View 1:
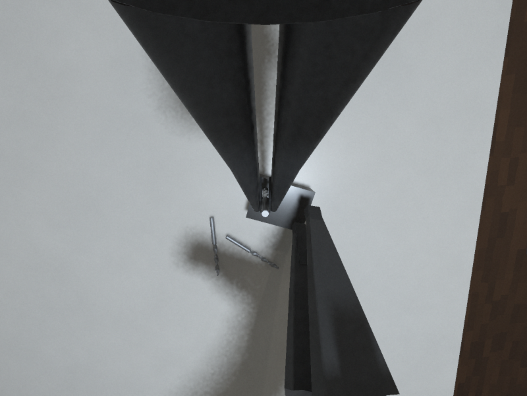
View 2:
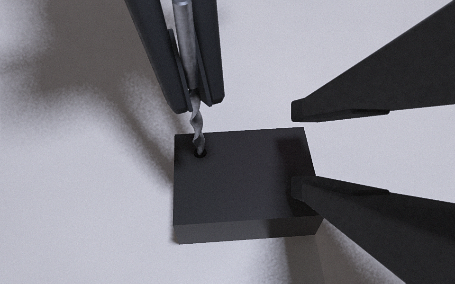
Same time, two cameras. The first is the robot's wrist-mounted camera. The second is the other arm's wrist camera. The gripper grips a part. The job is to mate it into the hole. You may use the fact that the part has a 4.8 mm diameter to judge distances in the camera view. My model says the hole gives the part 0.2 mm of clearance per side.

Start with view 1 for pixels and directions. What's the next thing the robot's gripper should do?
It's lined up and straight, so guide it straight in.
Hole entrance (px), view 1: [265, 189]
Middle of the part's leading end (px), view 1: [265, 190]
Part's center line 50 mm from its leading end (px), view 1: [265, 205]
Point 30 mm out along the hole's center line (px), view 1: [265, 198]
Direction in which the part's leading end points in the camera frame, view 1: [0.00, -0.24, 0.97]
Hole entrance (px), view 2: [200, 152]
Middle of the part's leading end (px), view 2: [199, 150]
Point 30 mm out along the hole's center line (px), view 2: [194, 102]
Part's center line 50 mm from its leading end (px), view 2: [187, 50]
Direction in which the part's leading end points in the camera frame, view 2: [0.00, 0.58, 0.81]
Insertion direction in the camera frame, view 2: [0.00, 0.58, 0.81]
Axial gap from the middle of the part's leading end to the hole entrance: 2 mm
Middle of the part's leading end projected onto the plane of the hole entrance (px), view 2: [199, 152]
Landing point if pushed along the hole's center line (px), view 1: [265, 189]

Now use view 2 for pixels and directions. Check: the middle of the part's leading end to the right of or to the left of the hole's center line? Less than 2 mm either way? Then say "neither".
neither

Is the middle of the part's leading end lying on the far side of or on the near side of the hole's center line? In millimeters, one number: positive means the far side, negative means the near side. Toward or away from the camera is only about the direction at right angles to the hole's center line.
0
